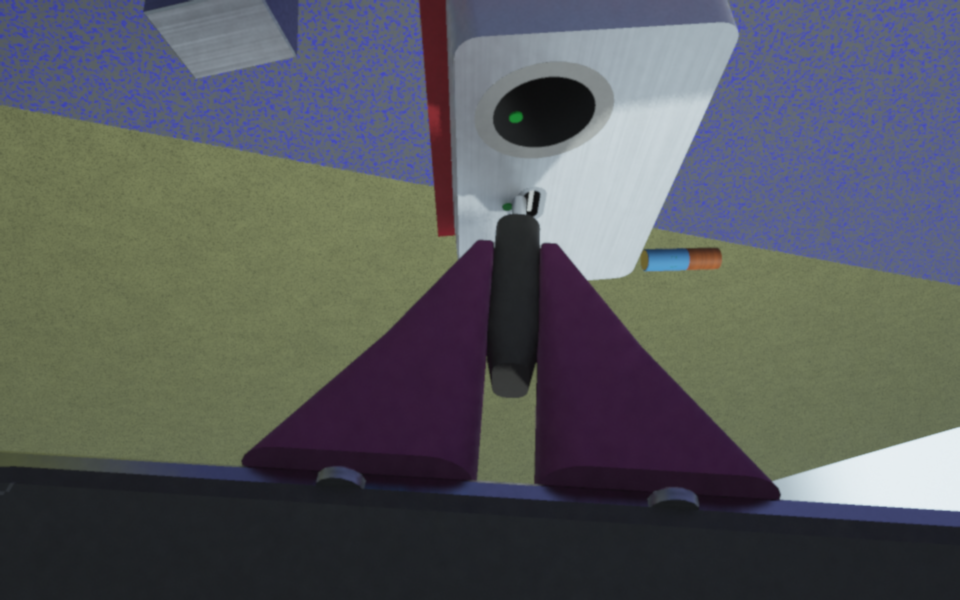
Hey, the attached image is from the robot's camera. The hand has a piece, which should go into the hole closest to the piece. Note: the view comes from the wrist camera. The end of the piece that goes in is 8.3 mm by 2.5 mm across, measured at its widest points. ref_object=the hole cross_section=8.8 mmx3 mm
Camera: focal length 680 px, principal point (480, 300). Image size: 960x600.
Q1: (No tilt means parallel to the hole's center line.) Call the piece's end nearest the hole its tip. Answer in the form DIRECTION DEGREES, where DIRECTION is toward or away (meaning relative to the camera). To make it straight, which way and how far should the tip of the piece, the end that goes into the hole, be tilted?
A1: toward 19

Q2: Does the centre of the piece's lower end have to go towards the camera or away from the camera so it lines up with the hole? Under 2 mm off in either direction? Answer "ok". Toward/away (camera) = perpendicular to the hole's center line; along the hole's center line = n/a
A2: ok

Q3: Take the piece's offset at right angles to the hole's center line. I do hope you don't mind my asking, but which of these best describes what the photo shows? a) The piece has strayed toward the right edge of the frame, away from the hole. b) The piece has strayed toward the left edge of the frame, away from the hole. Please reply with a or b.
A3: b

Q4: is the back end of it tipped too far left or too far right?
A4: left
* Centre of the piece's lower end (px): (518, 213)
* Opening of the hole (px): (530, 204)
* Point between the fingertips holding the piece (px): (516, 257)
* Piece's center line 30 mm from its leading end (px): (512, 338)
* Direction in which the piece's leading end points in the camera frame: [0.07, -0.72, 0.69]
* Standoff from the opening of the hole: 1.4 mm
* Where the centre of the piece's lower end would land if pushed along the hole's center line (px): (517, 206)
